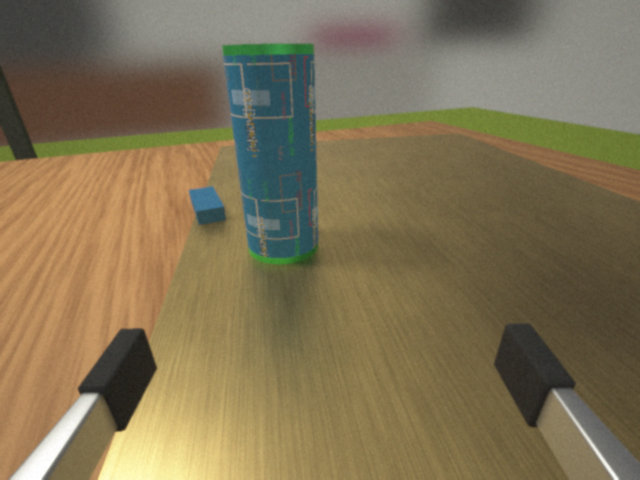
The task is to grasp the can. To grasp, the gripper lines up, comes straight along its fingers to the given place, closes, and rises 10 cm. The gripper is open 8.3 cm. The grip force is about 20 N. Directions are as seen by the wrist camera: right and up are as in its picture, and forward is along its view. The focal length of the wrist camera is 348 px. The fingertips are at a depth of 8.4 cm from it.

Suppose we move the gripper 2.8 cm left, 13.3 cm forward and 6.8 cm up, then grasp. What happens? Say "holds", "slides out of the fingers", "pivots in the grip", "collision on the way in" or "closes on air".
slides out of the fingers

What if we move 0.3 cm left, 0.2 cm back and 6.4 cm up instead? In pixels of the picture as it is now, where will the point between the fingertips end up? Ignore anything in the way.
[312, 76]

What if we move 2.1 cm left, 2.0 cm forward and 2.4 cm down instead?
[252, 406]
